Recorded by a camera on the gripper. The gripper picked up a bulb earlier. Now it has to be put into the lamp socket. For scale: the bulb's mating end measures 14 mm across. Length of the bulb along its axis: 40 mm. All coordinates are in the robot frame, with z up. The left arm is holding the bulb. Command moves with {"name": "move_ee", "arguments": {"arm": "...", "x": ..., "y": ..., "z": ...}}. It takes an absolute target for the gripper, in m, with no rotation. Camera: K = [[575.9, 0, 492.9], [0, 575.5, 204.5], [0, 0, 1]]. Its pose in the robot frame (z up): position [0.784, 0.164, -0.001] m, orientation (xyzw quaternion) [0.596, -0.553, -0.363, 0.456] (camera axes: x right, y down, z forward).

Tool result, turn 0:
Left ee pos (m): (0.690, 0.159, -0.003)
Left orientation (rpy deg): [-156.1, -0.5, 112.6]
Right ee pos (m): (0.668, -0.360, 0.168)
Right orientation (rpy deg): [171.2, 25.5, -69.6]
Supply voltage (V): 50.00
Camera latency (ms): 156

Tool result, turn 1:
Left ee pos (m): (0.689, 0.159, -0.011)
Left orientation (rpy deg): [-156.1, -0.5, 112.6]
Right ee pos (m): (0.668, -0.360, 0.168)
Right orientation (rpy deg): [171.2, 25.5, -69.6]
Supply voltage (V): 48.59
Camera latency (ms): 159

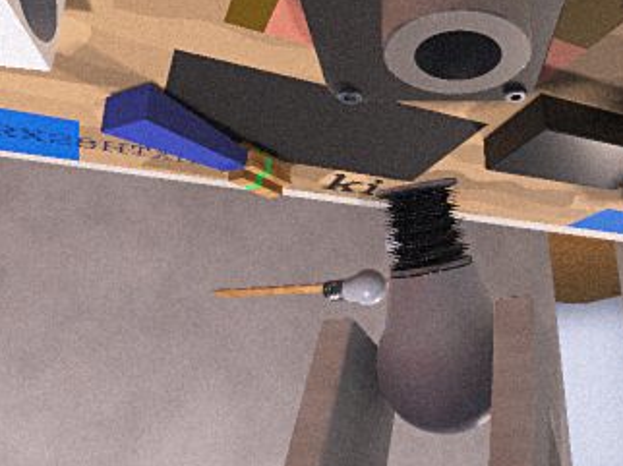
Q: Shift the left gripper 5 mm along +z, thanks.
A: {"name": "move_ee", "arguments": {"arm": "left", "x": 0.689, "y": 0.159, "z": -0.006}}

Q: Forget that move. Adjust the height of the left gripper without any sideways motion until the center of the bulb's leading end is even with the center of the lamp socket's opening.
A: {"name": "move_ee", "arguments": {"arm": "left", "x": 0.689, "y": 0.159, "z": -0.031}}
